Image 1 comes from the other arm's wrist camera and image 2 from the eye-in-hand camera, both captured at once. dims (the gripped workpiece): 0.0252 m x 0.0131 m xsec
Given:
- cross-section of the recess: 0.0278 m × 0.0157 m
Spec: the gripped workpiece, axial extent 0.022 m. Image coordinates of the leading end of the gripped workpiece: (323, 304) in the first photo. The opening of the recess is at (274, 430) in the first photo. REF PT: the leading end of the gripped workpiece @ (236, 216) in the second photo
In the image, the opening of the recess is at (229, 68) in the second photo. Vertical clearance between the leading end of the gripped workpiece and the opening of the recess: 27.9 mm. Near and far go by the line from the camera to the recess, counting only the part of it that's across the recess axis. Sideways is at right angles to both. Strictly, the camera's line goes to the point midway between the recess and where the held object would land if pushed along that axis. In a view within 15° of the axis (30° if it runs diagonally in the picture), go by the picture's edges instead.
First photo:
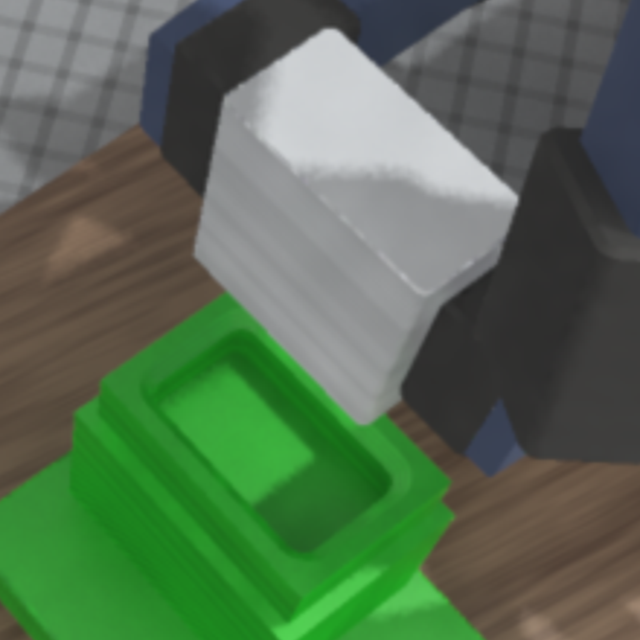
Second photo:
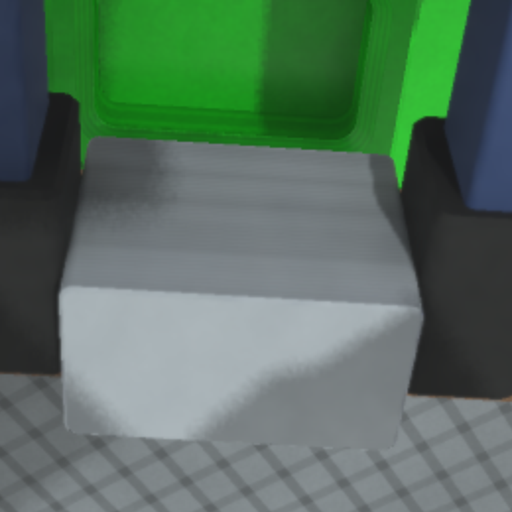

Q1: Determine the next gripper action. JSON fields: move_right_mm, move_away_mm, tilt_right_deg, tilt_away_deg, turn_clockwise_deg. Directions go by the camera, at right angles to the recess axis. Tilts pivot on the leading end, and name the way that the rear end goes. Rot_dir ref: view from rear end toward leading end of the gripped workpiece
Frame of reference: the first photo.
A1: {"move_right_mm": -0.3, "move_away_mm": 0.9, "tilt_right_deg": 0, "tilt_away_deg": 0, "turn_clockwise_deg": 0}
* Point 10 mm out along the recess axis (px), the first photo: (289, 387)
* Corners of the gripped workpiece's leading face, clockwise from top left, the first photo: (189, 253), (286, 186), (460, 356), (361, 430)
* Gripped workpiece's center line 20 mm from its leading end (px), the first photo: (370, 172)
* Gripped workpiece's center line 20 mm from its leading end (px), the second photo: (236, 356)
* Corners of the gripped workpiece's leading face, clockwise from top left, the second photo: (87, 134), (396, 153), (371, 290), (90, 273)
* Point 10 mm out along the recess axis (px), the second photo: (229, 113)
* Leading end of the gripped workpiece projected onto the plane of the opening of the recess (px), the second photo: (236, 74)
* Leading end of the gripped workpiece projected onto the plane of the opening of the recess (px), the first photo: (274, 437)
